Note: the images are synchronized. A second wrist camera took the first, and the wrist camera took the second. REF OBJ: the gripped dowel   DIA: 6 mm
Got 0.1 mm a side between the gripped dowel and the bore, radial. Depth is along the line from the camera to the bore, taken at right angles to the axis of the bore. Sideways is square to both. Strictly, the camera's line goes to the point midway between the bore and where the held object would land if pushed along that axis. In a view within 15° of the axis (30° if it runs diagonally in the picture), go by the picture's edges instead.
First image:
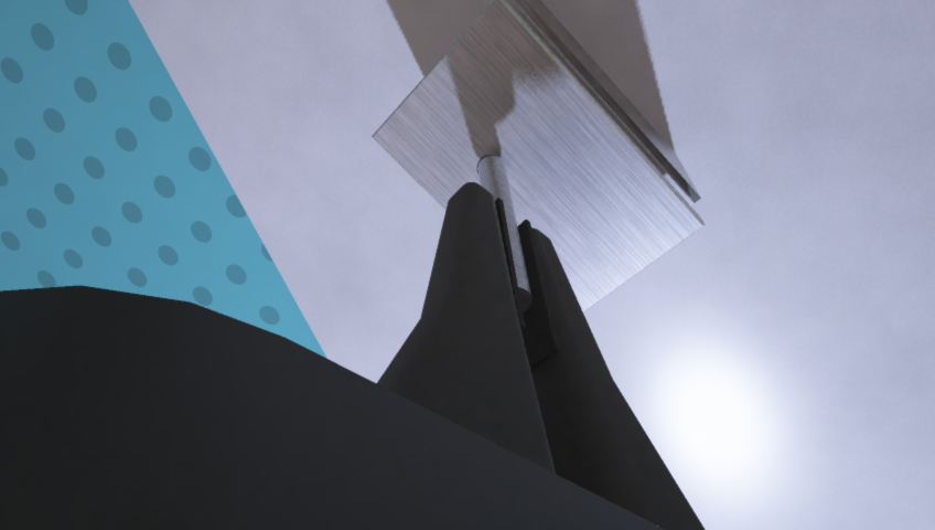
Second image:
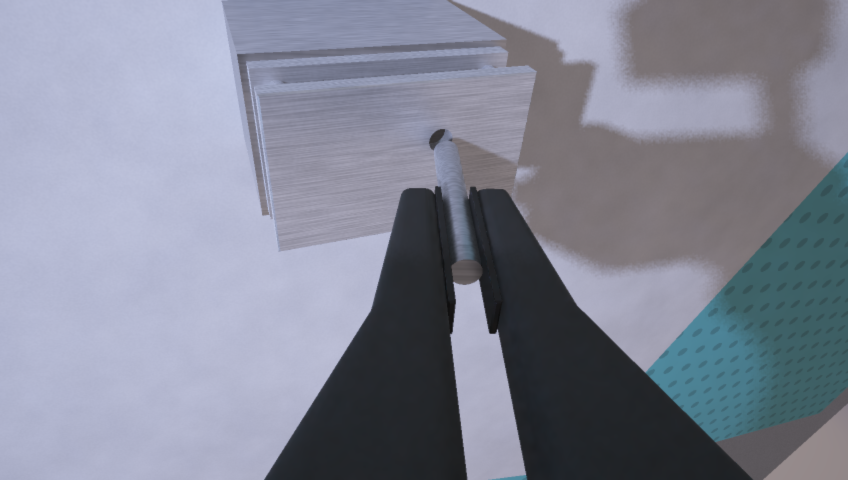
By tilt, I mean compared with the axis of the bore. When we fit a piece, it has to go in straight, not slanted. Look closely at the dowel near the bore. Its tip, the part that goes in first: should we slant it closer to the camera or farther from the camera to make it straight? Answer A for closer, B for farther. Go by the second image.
A

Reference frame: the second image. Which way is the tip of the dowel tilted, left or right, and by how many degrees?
Right, 14.1 degrees

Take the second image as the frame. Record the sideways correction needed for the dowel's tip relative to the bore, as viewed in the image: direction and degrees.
Left, 14.1°

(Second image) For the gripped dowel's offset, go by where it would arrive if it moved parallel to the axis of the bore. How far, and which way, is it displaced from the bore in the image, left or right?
0.8 mm left

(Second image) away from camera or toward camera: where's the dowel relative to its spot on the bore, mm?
away from camera, 1.0 mm
